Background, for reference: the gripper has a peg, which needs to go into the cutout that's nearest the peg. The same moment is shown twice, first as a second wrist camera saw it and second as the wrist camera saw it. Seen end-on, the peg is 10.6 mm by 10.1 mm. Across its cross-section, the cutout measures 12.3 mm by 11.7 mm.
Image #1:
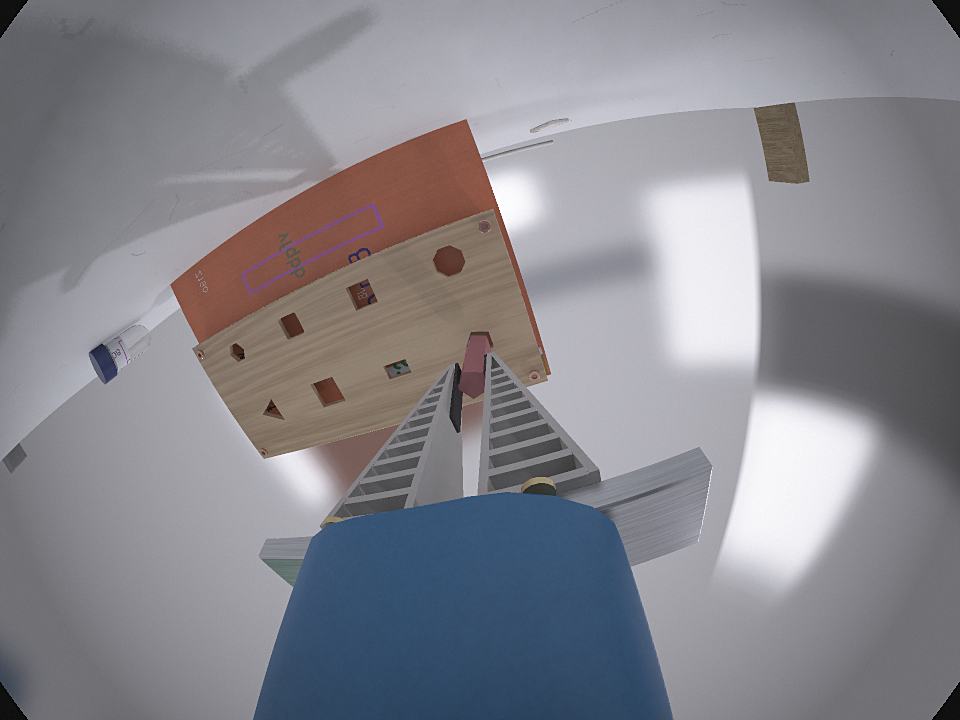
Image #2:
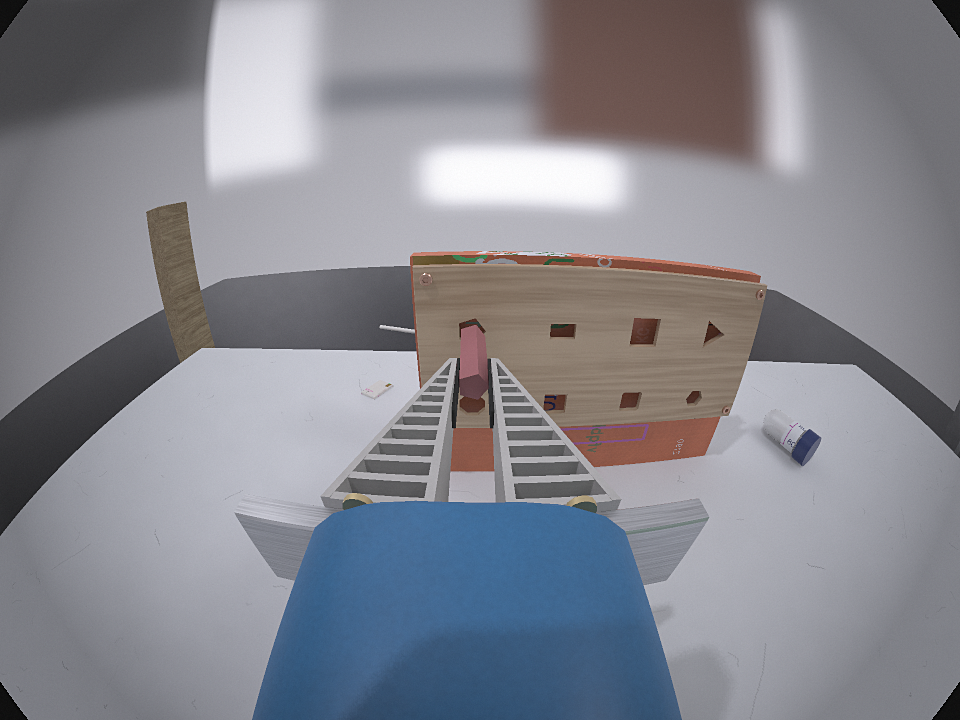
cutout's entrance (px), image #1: [479, 342]
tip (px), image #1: [478, 345]
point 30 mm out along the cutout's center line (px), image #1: [480, 376]
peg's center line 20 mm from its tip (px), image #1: [476, 364]
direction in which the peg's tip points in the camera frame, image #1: [0.04, -0.39, 0.92]
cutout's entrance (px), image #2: [471, 331]
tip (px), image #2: [471, 336]
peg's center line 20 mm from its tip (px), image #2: [472, 360]
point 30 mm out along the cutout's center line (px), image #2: [469, 363]
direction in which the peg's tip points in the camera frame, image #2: [-0.03, -0.52, 0.85]
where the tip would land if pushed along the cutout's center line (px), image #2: [472, 332]
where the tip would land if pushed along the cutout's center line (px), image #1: [478, 341]
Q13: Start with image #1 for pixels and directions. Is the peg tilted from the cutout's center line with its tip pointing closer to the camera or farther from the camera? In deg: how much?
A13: 4° farther
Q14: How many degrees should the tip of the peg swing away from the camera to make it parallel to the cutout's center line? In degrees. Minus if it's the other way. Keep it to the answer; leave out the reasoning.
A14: -4
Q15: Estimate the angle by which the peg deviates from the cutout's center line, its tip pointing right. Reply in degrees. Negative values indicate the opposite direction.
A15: 3
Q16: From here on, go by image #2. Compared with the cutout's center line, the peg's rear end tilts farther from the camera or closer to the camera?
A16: farther
